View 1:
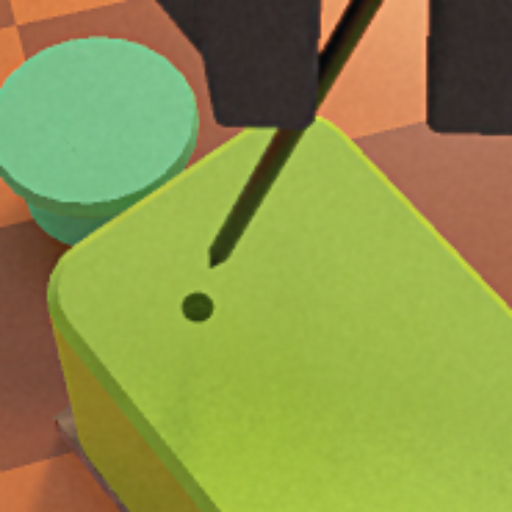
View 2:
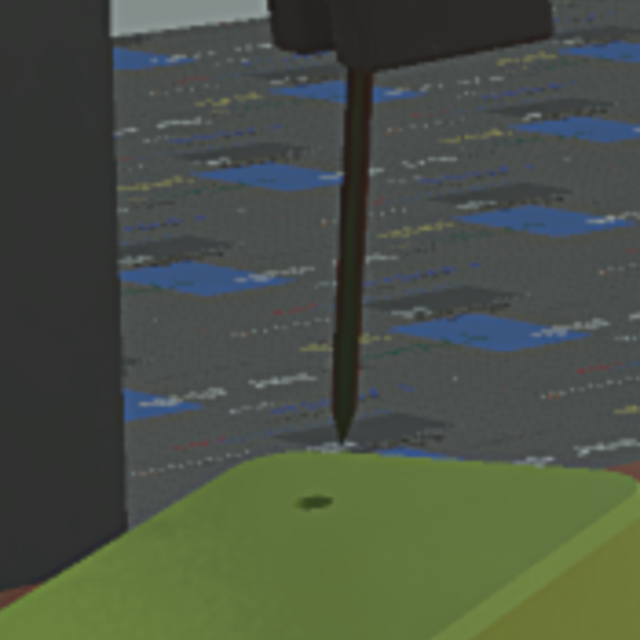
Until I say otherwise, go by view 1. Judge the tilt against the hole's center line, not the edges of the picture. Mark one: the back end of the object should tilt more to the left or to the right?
left
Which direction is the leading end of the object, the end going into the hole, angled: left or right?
left
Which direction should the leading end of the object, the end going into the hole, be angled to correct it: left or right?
right
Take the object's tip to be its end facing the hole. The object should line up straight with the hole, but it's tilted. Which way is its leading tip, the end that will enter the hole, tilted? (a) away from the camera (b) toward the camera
b
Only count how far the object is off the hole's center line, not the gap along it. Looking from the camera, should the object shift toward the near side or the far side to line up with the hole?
Near side
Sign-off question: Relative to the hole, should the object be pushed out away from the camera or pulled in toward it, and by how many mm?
In toward the camera, 2.5 mm
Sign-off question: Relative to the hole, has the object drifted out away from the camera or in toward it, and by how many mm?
Out away from the camera, 2.5 mm
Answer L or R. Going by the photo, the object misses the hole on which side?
R
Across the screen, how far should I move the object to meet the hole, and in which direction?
1.1 mm to the left
